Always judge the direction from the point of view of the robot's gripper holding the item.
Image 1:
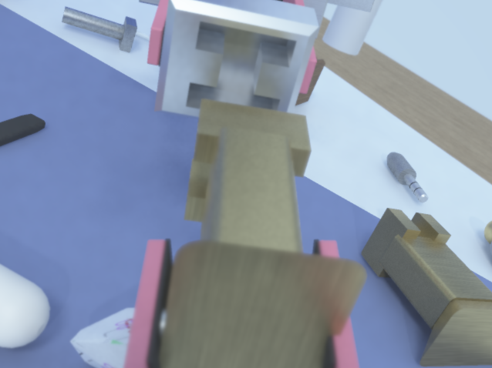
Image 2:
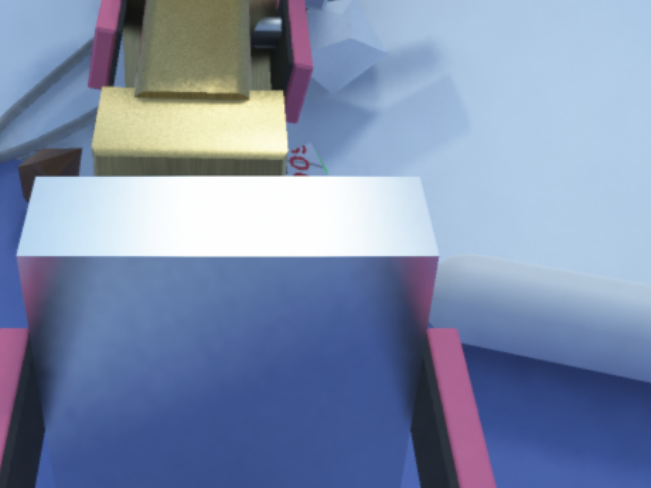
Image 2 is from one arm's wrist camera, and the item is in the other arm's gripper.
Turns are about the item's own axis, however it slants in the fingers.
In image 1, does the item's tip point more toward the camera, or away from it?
Away
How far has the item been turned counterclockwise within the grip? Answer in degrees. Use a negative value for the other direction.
-10
